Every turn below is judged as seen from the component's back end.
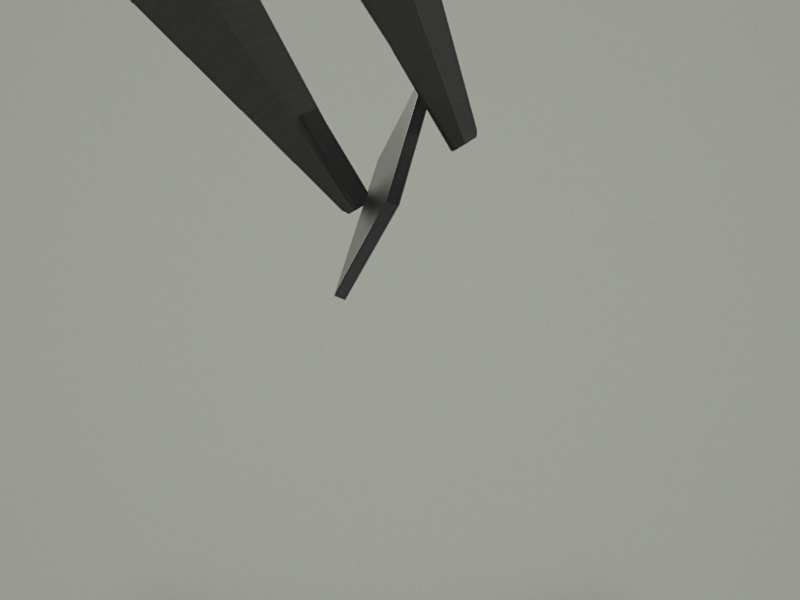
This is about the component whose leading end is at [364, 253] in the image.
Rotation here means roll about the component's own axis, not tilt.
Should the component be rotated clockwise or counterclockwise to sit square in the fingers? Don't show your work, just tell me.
Counterclockwise
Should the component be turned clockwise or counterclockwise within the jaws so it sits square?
Counterclockwise
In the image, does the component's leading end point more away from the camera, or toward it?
Toward
